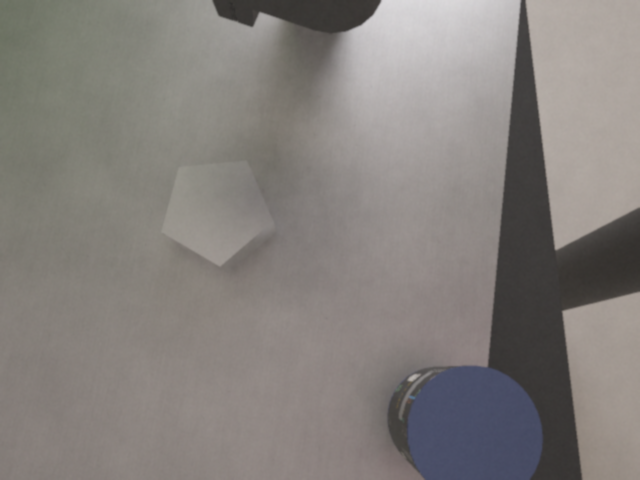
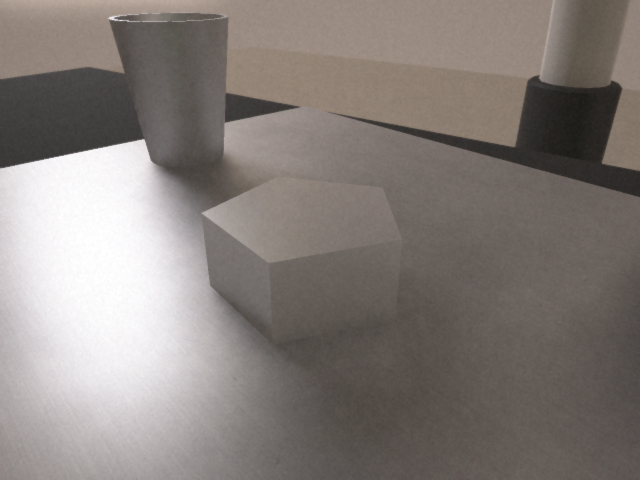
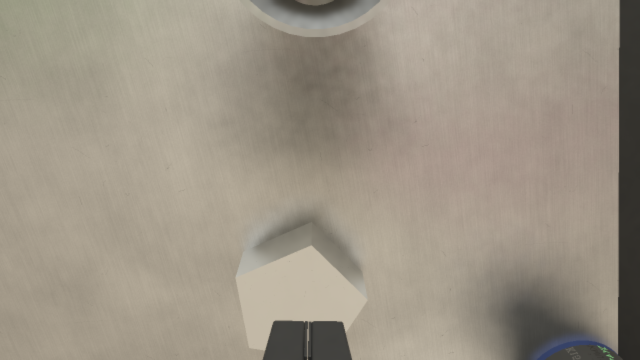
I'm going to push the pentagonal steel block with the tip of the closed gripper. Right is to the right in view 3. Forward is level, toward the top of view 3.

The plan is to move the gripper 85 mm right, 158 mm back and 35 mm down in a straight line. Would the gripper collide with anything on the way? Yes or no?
No
